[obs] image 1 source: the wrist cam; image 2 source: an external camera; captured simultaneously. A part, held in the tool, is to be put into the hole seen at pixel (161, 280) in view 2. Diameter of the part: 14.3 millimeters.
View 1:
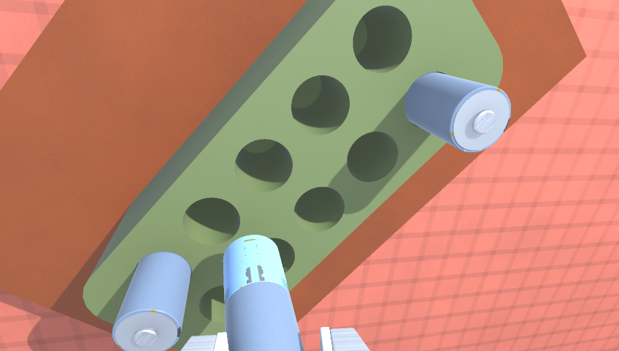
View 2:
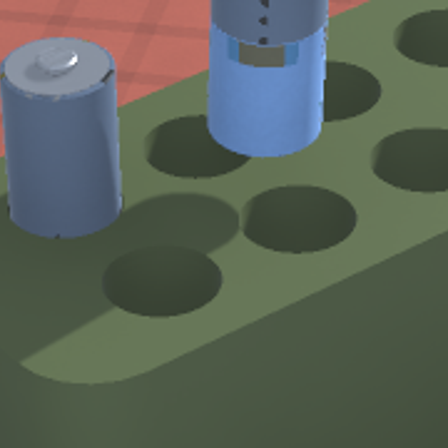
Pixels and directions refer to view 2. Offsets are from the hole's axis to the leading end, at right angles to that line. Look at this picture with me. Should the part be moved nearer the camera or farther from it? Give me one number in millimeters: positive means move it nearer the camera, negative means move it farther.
+21.1 mm
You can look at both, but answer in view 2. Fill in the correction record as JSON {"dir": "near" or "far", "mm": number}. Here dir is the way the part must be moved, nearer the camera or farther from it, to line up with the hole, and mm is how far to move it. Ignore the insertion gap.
{"dir": "near", "mm": 21.1}
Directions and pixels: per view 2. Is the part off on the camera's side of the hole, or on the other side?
the other side
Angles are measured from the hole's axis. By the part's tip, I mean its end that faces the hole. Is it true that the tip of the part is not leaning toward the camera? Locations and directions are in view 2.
Yes
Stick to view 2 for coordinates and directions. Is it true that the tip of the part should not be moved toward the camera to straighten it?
No
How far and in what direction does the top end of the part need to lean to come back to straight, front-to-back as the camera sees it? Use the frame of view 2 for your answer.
2° away from the camera
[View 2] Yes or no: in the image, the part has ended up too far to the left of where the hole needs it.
No
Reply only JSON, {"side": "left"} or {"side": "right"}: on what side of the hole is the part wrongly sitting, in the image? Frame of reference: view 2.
{"side": "right"}
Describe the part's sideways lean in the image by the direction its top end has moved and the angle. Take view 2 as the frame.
Right, 2°
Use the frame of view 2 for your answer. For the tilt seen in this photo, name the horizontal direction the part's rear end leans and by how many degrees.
Right, 2°
